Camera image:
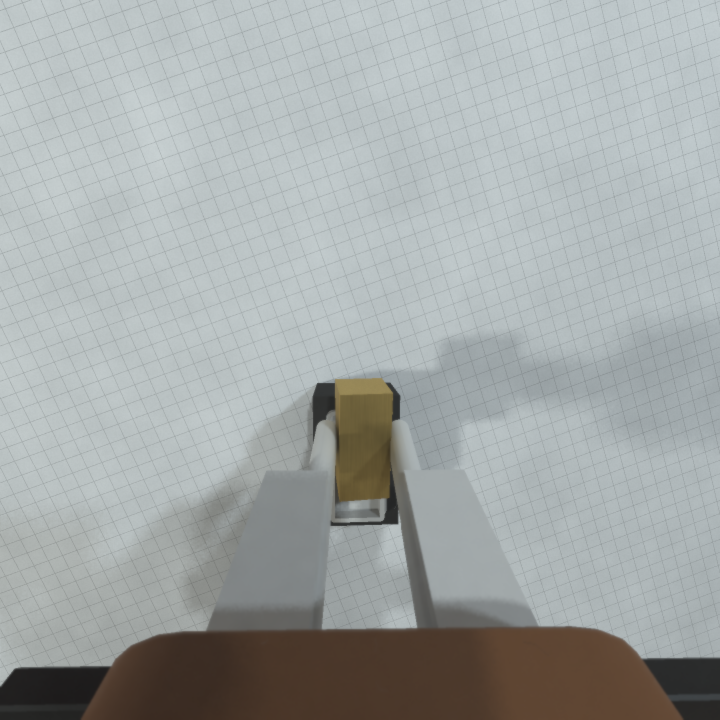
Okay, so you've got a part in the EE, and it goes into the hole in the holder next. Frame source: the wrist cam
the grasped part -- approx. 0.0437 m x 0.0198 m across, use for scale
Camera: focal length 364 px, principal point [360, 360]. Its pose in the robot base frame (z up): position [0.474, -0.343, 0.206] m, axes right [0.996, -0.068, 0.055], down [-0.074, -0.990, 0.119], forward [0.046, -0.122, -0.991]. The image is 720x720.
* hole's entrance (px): [357, 471]
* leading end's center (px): [358, 426]
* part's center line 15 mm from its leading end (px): [363, 442]
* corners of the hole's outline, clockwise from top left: [334, 424], [380, 424], [380, 517], [335, 518]
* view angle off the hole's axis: 24 degrees
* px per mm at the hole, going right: 2.2
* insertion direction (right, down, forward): [-0.05, -0.12, 0.99]
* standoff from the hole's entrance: 5.9 mm
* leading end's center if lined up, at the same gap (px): [358, 477]
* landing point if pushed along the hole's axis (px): [357, 423]
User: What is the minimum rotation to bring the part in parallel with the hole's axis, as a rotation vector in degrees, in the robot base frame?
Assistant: [-7, -5, 0]
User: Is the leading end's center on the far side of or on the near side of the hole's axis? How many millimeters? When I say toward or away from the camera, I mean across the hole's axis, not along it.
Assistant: 22.9 mm to the near side
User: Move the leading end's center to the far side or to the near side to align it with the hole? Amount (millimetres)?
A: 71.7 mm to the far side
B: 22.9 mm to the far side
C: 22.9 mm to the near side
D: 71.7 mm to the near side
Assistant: B
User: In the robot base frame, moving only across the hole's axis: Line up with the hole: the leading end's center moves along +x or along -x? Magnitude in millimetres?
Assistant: 1.4 mm -x
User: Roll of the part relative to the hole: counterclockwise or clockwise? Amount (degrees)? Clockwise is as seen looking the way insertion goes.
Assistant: 0 degrees
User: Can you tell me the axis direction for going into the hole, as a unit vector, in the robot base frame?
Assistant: [0.00, 0.00, -1.00]
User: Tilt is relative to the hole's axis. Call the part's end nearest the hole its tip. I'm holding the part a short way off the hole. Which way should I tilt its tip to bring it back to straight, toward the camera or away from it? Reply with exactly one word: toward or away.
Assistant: away
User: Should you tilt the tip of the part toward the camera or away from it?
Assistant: away
